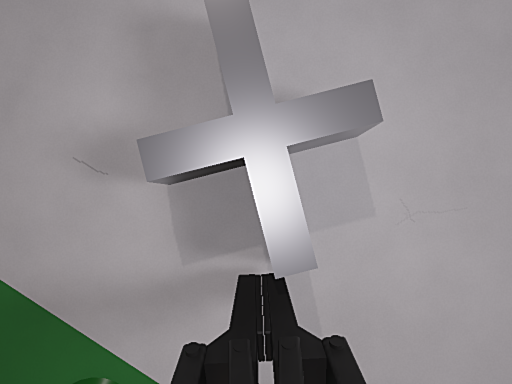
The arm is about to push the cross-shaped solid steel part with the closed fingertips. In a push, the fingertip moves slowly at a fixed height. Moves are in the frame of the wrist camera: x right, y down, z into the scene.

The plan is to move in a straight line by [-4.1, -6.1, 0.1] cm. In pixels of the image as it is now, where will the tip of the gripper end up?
[173, 153]

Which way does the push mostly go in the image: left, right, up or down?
up

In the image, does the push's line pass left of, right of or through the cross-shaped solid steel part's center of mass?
Left of it

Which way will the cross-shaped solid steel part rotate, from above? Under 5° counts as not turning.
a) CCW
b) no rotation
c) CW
c
